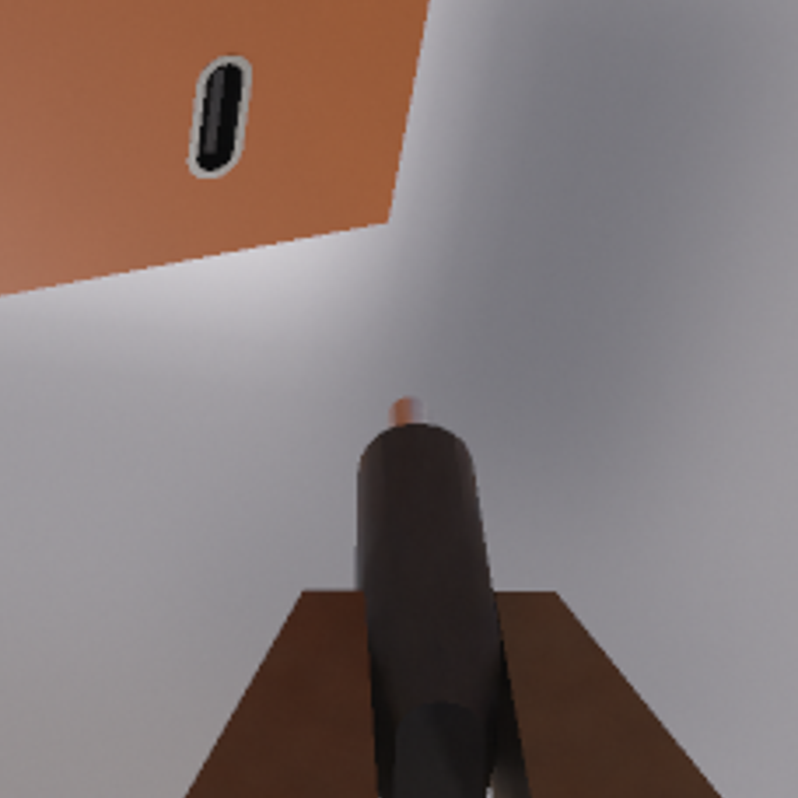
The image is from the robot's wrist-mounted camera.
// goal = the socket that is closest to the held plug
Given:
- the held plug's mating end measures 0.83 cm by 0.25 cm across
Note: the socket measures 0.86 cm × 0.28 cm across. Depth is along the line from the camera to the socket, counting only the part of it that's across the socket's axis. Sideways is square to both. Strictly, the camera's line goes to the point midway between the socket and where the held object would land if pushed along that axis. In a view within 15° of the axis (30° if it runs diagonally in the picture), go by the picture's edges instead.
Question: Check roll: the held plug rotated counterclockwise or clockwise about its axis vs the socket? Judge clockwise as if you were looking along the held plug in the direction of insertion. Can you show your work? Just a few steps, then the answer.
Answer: Across its tip, its midline runs from (385, 462) to (430, 462)
Matched to the socket, that would run from (385, 460) to (430, 463)
So it's rolled about 3° counterclockwise
=> counterclockwise

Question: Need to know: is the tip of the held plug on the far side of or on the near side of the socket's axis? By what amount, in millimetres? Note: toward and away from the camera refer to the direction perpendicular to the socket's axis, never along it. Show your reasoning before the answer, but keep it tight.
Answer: Tip at (408, 462), socket at (219, 117)
Gap along the axis ≈ 35.8 mm
Pushed straight in, it lands at (153, 116)
Its miss has a component of 41.3 px to the near side
Scale that way ≈ 11.21 px/mm
Offset = 41.3 / 11.21 = 3.7 mm
=> 3.7 mm to the near side

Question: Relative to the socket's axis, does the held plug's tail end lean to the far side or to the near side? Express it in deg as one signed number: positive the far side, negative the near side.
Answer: -29

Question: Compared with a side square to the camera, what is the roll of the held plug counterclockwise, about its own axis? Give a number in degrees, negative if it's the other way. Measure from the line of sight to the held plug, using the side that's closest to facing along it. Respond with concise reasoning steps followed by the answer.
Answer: Across its tip, its midline runs from (385, 462) to (430, 462)
Square to the camera, that would run from (385, 464) to (430, 460)
So it's rolled about 7° clockwise
=> -7

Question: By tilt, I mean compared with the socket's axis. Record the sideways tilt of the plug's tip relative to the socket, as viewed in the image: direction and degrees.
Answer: Right, 13°

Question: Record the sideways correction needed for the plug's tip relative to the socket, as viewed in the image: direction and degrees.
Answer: Left, 13°
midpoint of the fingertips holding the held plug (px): (425, 659)
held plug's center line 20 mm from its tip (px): (426, 645)
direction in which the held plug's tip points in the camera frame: [0.00, -0.41, 0.91]
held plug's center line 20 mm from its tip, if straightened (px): (594, 714)
